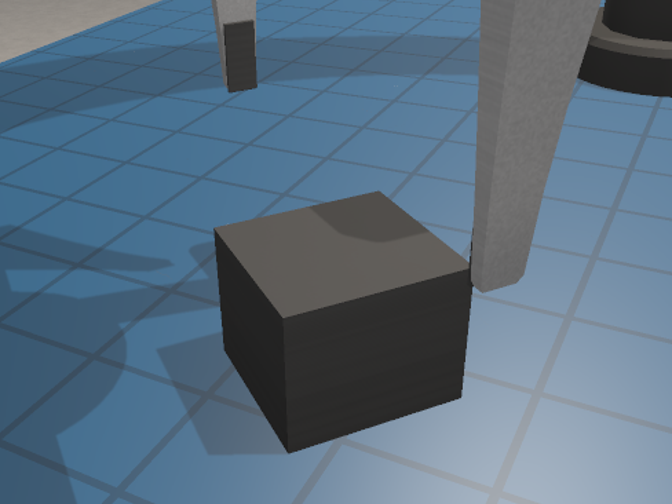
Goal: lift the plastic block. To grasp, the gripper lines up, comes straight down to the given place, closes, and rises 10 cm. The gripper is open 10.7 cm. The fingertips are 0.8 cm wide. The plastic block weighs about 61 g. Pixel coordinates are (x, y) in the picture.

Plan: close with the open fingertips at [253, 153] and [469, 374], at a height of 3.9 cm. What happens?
The fingers miss it, and close on air.
